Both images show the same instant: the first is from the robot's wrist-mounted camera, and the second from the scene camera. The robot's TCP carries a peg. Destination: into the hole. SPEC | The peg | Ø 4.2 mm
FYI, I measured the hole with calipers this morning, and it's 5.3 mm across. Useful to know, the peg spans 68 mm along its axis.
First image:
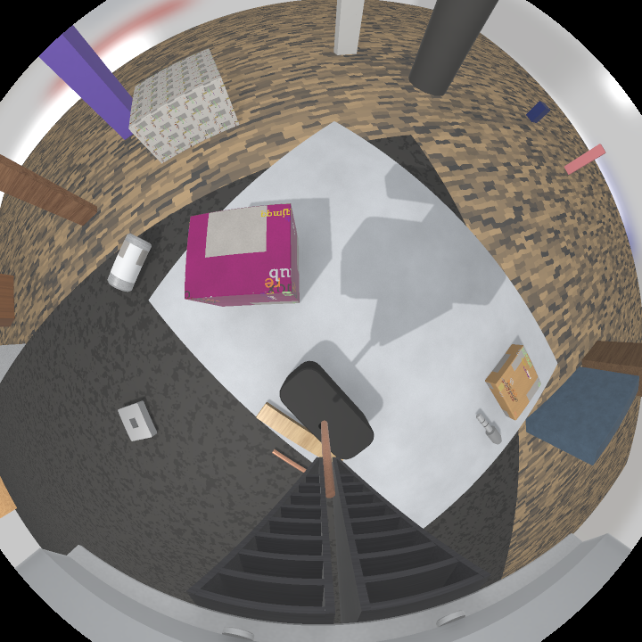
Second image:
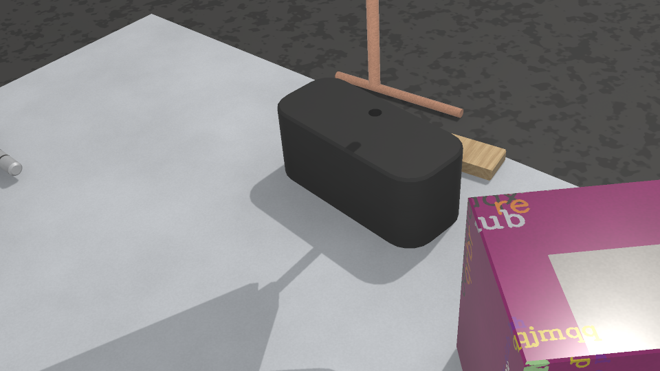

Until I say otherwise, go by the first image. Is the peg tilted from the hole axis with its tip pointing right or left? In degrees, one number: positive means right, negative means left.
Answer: 0.0
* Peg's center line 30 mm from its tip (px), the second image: (372, 6)
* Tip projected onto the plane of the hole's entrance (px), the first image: (323, 412)
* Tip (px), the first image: (324, 423)
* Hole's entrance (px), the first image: (322, 426)

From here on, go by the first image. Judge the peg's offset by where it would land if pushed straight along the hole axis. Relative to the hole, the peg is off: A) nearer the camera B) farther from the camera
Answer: A

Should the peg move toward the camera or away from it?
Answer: away
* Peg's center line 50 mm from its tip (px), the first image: (327, 467)
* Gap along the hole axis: 19.5 mm
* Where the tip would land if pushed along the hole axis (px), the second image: (375, 128)
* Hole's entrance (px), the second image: (375, 112)
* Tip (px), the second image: (374, 83)
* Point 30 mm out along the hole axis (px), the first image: (323, 446)
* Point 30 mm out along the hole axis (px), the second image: (373, 43)

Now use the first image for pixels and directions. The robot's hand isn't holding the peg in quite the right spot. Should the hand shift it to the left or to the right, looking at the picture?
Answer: It should shift it to the left.

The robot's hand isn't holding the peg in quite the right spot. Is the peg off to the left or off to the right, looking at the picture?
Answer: It's off to the right.
